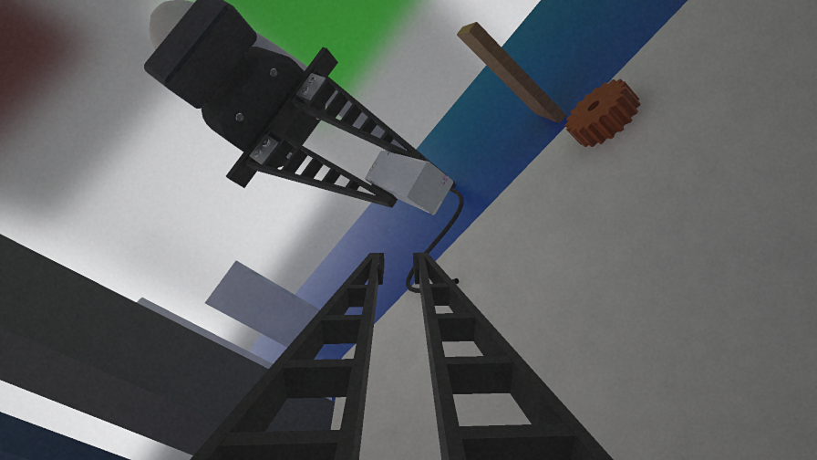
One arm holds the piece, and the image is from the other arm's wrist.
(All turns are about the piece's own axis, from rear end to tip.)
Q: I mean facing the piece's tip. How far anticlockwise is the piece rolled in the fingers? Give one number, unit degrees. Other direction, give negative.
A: 5.9
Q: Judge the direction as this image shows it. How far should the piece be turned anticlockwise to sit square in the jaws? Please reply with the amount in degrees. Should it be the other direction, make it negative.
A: -5.9
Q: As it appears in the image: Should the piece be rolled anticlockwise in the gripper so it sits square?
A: No
